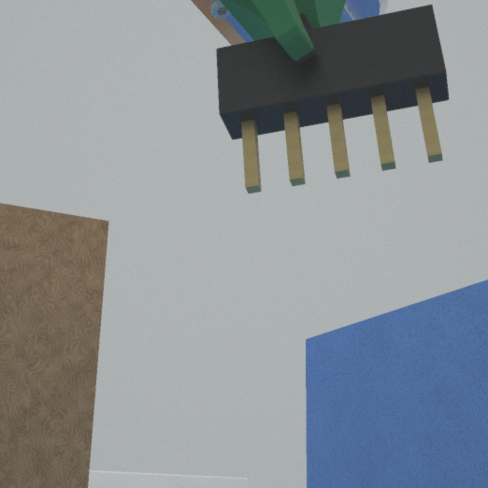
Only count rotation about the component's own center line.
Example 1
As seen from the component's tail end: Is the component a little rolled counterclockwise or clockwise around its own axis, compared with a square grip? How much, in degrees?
14 deg counterclockwise

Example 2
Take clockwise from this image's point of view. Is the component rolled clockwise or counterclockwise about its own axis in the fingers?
Clockwise

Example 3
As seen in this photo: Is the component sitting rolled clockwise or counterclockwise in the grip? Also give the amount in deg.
14 deg clockwise
